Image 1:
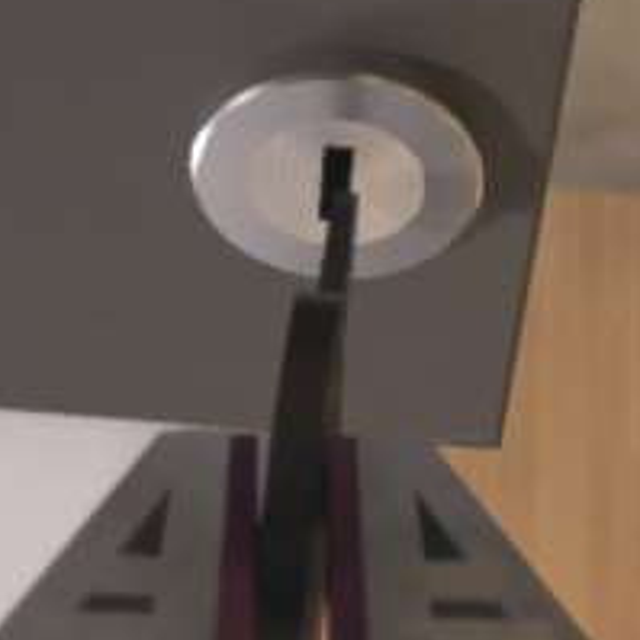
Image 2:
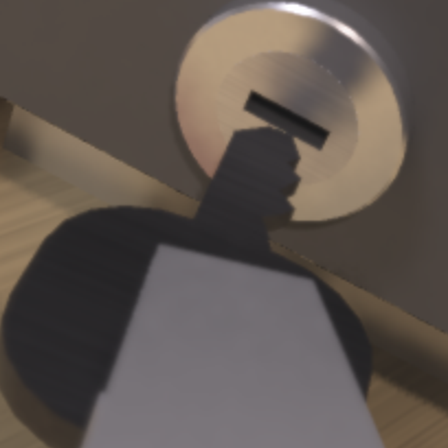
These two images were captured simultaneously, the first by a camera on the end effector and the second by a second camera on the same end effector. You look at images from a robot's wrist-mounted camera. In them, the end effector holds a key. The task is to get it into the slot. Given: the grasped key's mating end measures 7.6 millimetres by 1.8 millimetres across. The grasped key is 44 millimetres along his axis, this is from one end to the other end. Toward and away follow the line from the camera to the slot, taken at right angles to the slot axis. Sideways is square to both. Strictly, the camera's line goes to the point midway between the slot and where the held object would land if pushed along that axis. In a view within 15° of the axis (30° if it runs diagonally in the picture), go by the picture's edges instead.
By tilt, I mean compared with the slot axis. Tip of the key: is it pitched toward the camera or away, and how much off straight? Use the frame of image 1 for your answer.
Away, 6°
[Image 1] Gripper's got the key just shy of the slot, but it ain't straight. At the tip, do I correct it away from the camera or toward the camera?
Toward
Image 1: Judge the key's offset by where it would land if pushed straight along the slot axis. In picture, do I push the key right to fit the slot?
No
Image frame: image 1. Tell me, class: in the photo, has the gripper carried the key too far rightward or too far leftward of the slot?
It has carried it too far rightward.
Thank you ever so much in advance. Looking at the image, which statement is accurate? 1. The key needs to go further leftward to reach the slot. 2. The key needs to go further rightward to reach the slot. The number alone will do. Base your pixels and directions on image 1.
1
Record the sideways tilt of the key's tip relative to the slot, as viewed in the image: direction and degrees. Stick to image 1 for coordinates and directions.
Right, 3°
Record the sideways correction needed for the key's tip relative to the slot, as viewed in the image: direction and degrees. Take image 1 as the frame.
Left, 3°
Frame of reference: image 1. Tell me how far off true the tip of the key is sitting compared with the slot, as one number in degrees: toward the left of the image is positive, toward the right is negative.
-3°
